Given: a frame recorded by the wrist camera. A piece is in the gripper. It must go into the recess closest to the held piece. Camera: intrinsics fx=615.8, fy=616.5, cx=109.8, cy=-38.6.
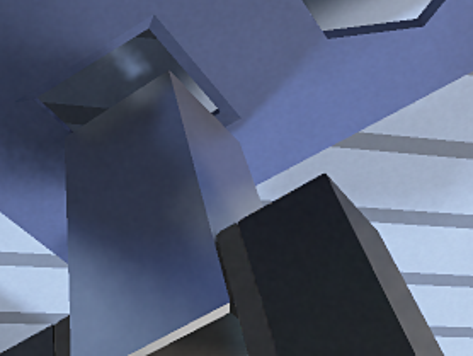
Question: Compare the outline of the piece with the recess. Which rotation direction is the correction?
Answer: Clockwise

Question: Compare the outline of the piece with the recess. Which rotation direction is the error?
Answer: Counterclockwise

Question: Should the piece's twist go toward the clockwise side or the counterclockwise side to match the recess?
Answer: clockwise

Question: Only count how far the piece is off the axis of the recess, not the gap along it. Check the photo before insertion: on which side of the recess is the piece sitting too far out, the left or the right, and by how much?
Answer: The right, 2 mm

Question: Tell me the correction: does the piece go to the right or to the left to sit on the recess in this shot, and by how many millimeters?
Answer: To the left, 2 millimeters

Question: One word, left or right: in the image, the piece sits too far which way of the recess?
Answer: right

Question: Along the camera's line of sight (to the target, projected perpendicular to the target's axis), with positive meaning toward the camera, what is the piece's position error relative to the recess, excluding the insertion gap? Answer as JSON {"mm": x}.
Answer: {"mm": -4}

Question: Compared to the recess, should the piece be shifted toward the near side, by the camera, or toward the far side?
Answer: Toward the near side, 4 mm.
